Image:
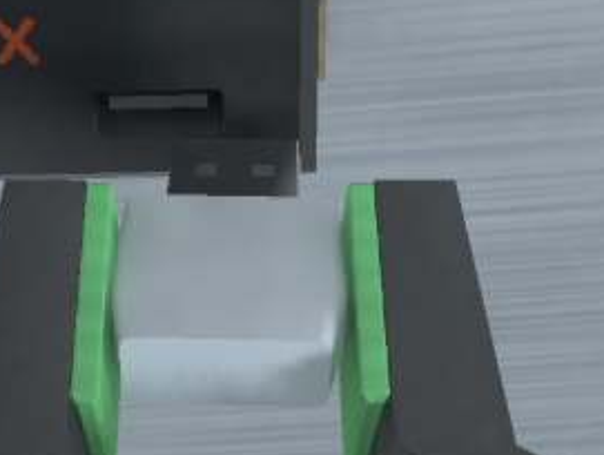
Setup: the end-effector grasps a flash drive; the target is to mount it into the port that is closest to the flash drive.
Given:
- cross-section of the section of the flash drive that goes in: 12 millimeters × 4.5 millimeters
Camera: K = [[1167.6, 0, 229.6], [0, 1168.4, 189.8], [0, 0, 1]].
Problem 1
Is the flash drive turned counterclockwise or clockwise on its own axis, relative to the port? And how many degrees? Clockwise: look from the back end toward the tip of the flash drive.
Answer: 2 deg clockwise
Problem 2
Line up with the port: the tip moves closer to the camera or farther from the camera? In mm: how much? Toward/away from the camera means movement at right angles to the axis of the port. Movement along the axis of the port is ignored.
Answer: 3 mm closer
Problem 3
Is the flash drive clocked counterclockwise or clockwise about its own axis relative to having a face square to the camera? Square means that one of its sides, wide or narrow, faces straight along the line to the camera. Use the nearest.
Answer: Counterclockwise
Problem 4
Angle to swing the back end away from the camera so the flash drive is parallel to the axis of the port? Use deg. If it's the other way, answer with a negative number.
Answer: 0
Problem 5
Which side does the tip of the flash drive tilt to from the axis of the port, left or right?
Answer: Right
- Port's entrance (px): [158, 114]
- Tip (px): [236, 157]
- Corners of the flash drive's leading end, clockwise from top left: [173, 136], [298, 138], [297, 177], [175, 175]
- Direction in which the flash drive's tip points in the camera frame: [0.03, -0.57, 0.82]
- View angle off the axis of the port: 31 deg
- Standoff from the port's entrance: 3 mm
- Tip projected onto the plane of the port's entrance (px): [236, 142]
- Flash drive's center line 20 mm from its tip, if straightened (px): [237, 288]
